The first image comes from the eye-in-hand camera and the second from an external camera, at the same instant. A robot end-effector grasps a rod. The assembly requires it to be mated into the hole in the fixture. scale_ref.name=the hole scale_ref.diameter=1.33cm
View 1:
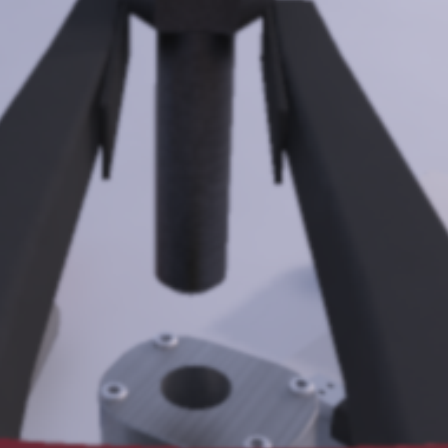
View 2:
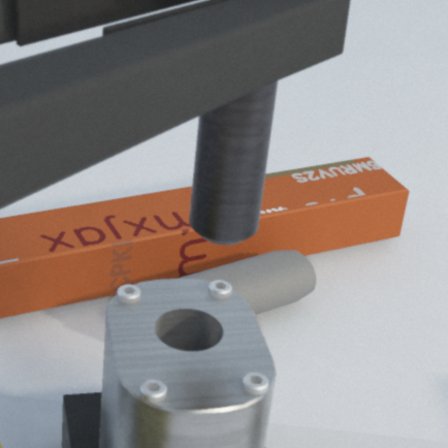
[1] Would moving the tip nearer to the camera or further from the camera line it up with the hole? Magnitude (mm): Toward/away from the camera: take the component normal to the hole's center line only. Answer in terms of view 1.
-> nearer, 7.4 mm
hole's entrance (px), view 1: (196, 387)
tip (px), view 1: (190, 281)
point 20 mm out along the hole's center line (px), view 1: (198, 299)
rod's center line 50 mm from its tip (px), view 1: (196, 20)
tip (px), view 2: (222, 231)
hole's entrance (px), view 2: (188, 329)
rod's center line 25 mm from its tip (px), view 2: (236, 111)
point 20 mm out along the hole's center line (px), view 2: (197, 241)
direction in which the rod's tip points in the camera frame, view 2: [-0.08, 0.86, 0.50]
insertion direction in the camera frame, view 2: [-0.08, 0.86, 0.50]
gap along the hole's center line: 18.8 mm
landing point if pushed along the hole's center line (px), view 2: (213, 312)
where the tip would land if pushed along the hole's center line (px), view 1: (188, 362)
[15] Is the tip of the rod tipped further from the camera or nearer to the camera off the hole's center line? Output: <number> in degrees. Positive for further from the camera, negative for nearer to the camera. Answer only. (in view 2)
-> 0
